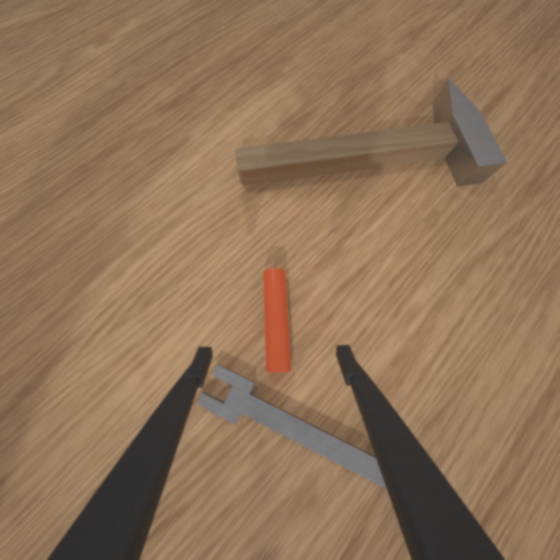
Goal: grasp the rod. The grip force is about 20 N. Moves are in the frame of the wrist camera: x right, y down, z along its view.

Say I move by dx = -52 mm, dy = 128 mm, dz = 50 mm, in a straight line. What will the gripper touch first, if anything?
The table
